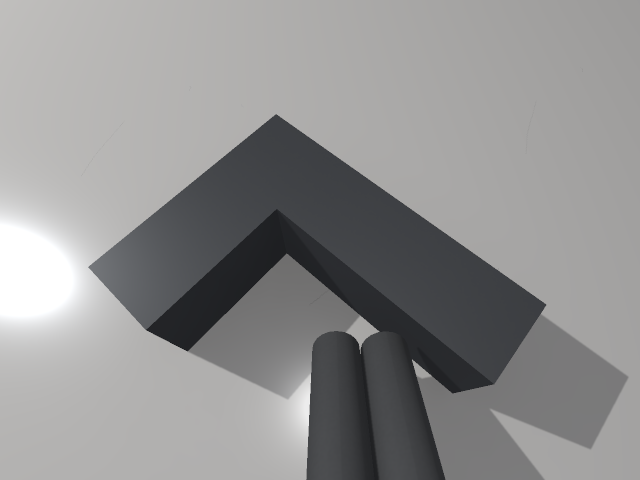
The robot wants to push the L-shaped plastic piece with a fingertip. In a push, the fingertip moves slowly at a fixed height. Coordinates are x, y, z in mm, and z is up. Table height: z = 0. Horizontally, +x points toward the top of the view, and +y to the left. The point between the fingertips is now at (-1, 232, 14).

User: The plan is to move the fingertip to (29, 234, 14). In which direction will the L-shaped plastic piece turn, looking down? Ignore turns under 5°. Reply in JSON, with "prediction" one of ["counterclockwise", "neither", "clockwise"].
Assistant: {"prediction": "counterclockwise"}

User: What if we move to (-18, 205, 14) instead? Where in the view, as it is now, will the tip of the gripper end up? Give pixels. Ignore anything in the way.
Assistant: (462, 422)

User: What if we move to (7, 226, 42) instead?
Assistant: (395, 299)

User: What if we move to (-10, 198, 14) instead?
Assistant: (481, 387)
